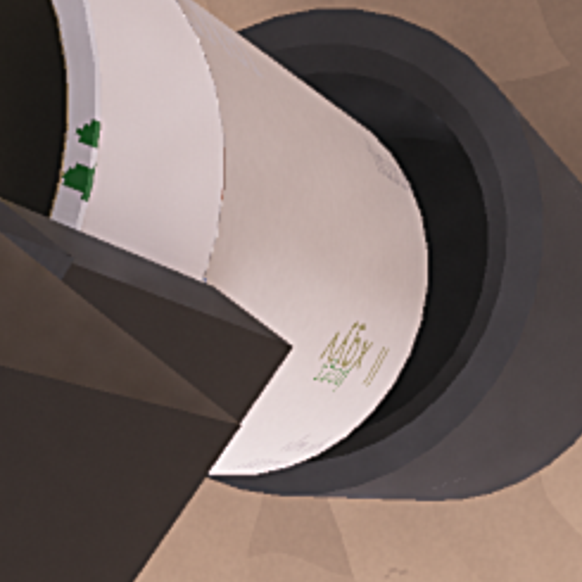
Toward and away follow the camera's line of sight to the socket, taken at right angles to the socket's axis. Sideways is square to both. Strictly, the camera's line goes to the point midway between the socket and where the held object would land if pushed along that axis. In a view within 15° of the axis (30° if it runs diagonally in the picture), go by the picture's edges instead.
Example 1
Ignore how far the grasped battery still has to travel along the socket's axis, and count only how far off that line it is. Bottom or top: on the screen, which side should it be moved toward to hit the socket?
top
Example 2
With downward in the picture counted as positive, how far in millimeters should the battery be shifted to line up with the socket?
-4 mm
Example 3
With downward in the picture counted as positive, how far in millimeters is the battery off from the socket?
+4 mm
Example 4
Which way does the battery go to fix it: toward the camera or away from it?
Toward the camera, 1 mm.
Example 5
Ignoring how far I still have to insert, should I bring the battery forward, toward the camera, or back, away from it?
I should bring it forward.
